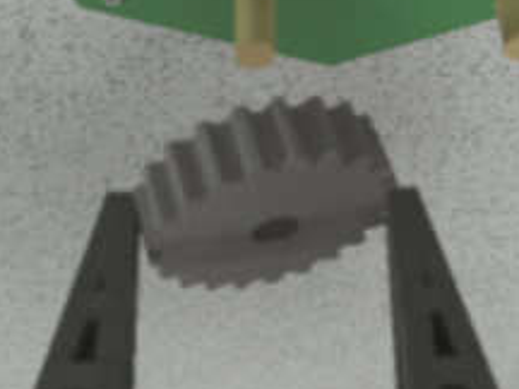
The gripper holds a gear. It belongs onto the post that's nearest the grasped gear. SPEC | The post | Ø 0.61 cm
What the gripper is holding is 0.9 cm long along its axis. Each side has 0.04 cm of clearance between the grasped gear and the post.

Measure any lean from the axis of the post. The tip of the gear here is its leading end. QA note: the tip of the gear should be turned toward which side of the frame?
Right

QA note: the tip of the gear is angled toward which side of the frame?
Left

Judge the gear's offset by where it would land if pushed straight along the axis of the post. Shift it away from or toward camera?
Toward
